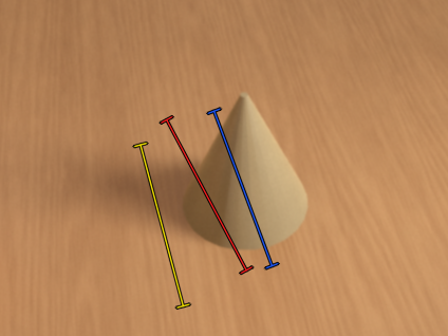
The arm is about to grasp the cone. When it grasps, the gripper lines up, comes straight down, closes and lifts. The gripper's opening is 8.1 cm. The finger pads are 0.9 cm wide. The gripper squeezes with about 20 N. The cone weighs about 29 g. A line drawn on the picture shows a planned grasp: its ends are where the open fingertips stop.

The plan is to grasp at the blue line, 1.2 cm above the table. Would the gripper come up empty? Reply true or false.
false
